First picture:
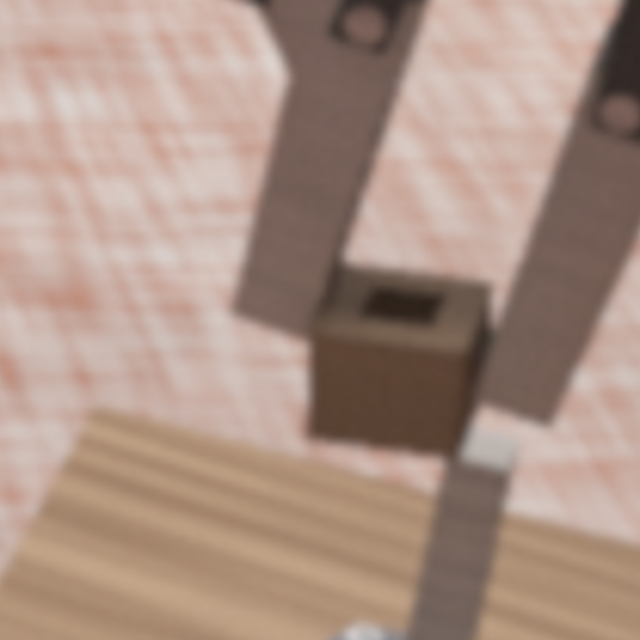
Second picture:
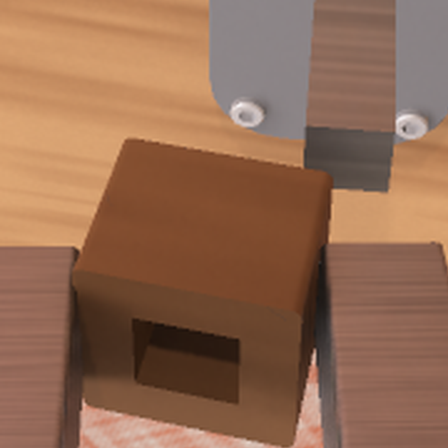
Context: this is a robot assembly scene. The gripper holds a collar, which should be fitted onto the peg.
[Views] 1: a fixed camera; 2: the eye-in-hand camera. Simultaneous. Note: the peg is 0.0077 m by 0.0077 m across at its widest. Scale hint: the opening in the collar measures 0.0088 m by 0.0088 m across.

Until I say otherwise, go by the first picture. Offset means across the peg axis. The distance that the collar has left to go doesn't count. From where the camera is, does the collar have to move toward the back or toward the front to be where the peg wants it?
back
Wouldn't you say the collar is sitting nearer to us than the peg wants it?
Yes
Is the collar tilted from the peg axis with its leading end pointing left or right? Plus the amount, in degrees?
7° right
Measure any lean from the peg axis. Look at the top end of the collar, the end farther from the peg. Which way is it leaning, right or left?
Left
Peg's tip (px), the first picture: (483, 446)
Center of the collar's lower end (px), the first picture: (396, 415)
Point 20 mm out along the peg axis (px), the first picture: (515, 302)
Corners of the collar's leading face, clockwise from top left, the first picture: (337, 369), (488, 389), (458, 463), (303, 441)
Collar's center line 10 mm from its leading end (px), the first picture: (400, 341)
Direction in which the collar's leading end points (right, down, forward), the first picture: [0.02, 0.87, 0.50]
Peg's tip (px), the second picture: (347, 159)
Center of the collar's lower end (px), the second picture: (227, 223)
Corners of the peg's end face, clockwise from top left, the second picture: (305, 125), (395, 132), (388, 192), (301, 186)
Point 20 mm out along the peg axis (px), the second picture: (340, 353)
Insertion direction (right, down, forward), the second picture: [0.09, -0.61, 0.79]
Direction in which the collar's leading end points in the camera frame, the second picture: [0.22, -0.59, 0.77]
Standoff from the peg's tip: 4 mm
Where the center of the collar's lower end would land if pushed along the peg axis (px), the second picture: (231, 188)
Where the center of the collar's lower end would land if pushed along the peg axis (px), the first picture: (390, 444)
